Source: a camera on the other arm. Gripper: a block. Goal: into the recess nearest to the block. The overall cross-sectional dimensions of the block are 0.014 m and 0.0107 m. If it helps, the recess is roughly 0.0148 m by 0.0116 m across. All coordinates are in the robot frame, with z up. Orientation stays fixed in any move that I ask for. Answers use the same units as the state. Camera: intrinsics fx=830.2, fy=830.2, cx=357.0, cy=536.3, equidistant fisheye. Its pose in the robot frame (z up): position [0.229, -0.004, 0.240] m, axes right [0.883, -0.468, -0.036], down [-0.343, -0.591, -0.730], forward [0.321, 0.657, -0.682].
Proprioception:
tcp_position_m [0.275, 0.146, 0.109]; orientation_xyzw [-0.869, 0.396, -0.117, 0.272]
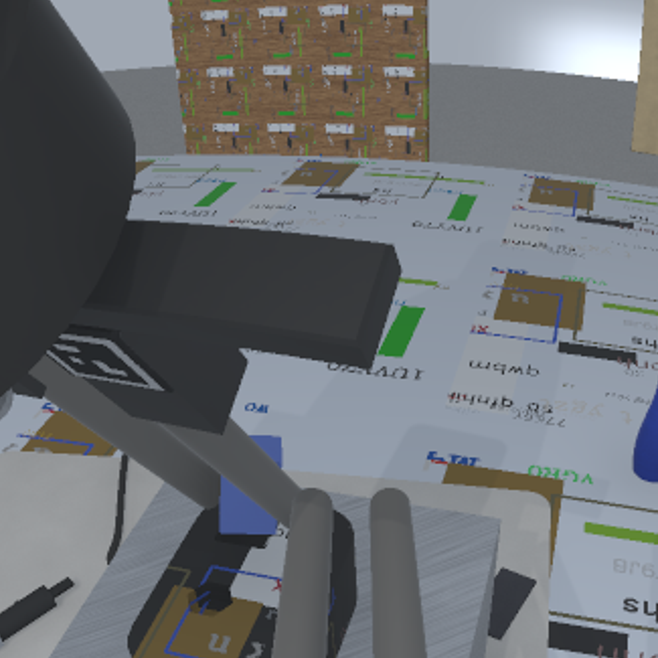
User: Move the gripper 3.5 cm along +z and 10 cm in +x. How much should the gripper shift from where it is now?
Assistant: [0.100, 0.000, 0.035]

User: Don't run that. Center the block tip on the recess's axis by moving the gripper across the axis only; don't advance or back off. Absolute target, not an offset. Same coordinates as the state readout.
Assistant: [0.277, 0.154, 0.109]
